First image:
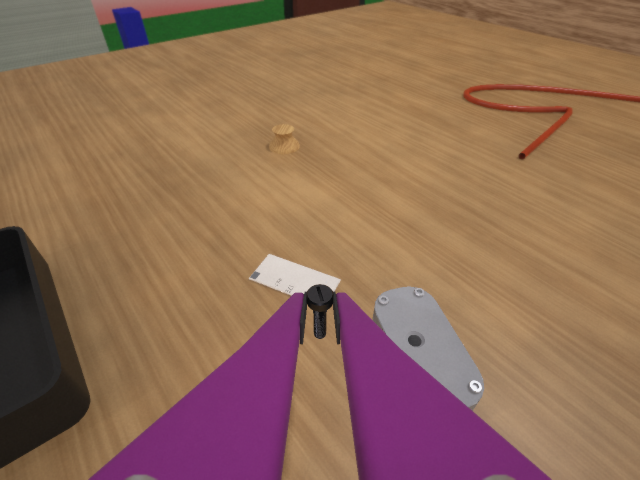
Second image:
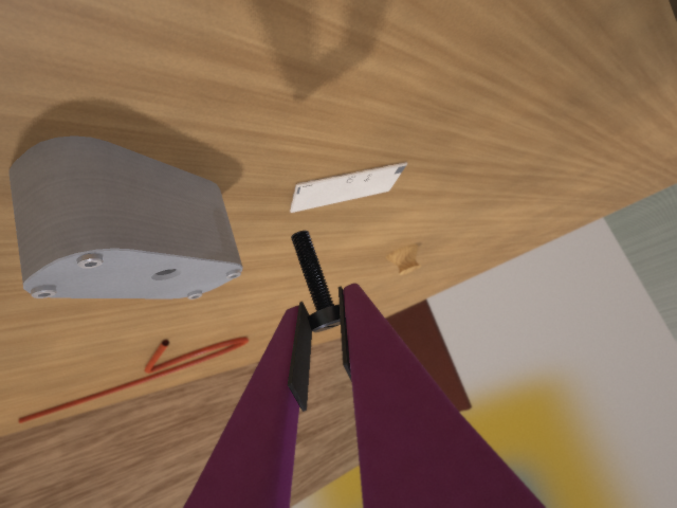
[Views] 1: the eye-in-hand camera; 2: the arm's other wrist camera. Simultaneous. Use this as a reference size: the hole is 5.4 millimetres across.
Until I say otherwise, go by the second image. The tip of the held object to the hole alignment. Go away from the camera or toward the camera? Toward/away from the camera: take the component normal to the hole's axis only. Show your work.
The second image: leading end at [299, 234], hole at [166, 274]
The first image: leading end at [319, 333], hole at [415, 339]
Let g be the gap along the axis, d the offset away from the second image's camera, and s the offset to the right in the second image
s ≈ 35.0 mm
In the second image it looks -2.9 mm out along the axis: 0.94 g + 0.33 d - 0.05 s = -2.9
In the first image it looks -10.8 mm out along the axis: 0.57 g + 0.82 d - 0.04 s = -10.8
Solving: g = 3.7 mm, d = -14.0 mm
So: away
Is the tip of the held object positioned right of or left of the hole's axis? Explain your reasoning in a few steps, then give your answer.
Leading end at [299, 234], hole at [166, 274]
Gap along the axis ≈ 3.9 mm
Pushed straight in, it lands at [295, 220]
Its miss has a component of 138.3 px right
Scale that way ≈ 3.95 px/mm
Offset = 138.3 / 3.95 = 35.0 mm
So: right
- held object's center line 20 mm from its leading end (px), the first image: [319, 301]
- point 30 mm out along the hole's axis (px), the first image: [430, 290]
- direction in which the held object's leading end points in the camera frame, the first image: [0.00, 0.73, 0.68]
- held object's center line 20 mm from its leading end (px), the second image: [325, 308]
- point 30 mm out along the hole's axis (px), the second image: [192, 386]
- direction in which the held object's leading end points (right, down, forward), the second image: [-0.33, -0.90, 0.27]
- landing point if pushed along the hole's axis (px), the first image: [319, 339]
